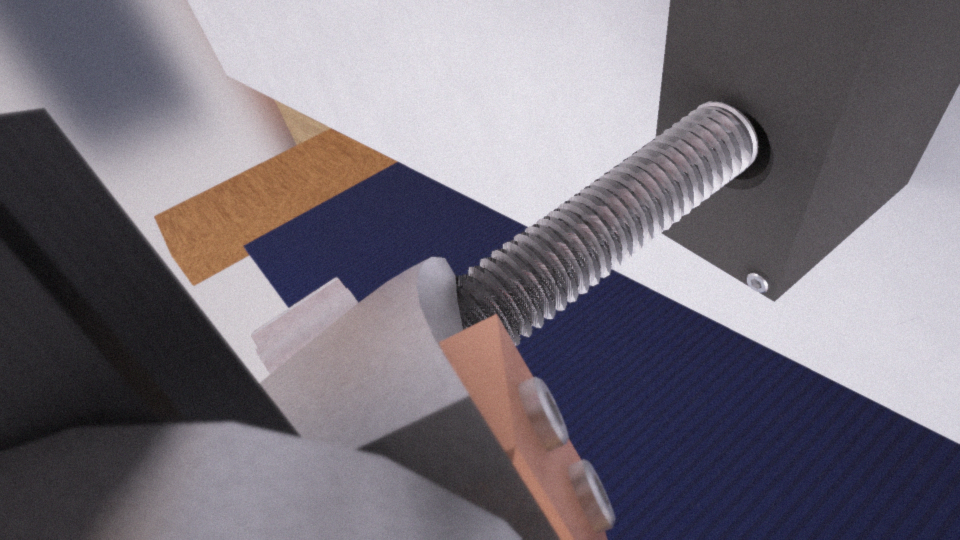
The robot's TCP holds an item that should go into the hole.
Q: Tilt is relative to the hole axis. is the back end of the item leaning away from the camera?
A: yes
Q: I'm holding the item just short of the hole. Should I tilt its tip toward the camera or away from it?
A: Away from the camera.
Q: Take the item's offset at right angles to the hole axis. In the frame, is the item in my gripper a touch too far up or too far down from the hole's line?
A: up
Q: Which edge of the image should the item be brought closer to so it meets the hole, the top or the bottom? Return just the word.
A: bottom
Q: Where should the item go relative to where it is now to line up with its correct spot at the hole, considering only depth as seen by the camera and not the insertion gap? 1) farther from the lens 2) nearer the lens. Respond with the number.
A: 1
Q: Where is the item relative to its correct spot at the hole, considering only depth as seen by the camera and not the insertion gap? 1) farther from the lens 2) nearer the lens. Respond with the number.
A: 2
